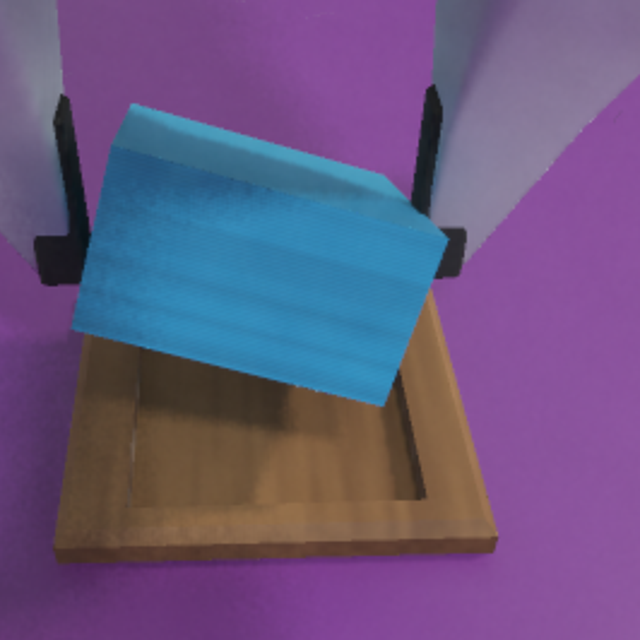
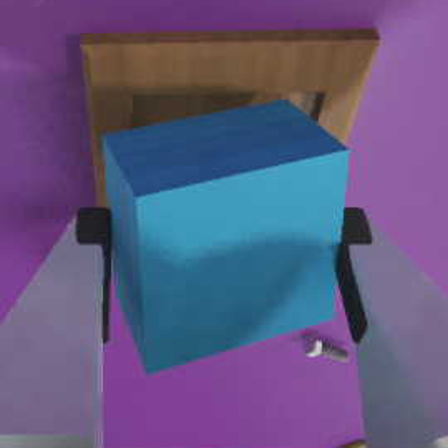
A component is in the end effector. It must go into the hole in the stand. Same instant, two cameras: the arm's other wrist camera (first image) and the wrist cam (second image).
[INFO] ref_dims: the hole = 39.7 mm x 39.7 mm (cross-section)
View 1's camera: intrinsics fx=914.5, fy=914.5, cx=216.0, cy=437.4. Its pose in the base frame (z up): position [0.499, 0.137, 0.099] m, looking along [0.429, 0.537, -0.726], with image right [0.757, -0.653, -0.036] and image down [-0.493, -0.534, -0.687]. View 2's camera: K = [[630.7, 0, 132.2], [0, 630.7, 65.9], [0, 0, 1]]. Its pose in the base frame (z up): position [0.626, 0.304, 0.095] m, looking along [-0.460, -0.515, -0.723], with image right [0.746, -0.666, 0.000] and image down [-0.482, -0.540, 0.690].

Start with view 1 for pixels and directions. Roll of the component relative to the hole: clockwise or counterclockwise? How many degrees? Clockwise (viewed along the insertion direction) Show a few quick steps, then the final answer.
Across its leading end, its midline runs from [87, 281] to [357, 350]
Matched to the hole, that would run from [87, 282] to [356, 349]
So it's rolled about 1° clockwise
Final answer: 1° clockwise

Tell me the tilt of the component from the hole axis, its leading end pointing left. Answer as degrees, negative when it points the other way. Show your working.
Leading end at [225, 316]
20 mm back along its center line: [267, 173]
If it were straight, that would be at [220, 188]
The difference has a component of 46.7 px right
At about 7.95 px/mm, that's 46.7 / 7.95 = 5.9 mm
Its rear end leans asin(5.9 / 20) = 17° that way, so its leading end points left
Final answer: 17

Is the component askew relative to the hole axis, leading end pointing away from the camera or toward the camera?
toward

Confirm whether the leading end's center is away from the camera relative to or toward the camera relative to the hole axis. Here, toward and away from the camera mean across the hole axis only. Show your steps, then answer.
View 1: leading end at [225, 316], hole at [269, 398]
View 2: leading end at [199, 198], hole at [220, 154]
Let g be the gap along the axis, d the offset away from view 1's camera, and s the offset to the right in view 1
s ≈ -6.1 mm
In view 1 it looks 11.3 mm out along the axis: 0.72 g + 0.7 d + 0.02 s = 11.3
In view 2 it looks 8.6 mm out along the axis: 0.79 g - 0.61 d + 0.11 s = 8.6
Solving: g = 13.6 mm, d = 2.4 mm
Final answer: away

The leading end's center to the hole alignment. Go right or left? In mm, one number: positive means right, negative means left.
6.1

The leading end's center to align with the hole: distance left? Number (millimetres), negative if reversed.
-6.1
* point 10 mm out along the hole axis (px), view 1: [270, 347]
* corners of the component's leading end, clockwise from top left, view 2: [102, 134], [286, 98], [279, 251], [115, 294]
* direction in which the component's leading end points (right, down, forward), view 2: [-0.29, -0.37, 0.88]
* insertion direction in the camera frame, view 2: [0.00, -0.69, 0.72]
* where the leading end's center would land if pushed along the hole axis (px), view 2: [194, 147]
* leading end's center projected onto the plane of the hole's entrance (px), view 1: [228, 387]

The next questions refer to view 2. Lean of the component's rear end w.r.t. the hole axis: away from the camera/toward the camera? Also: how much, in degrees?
19° toward

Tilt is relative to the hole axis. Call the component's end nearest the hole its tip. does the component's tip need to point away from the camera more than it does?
no

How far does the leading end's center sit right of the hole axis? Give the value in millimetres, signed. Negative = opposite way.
-5.7

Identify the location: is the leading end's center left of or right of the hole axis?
left
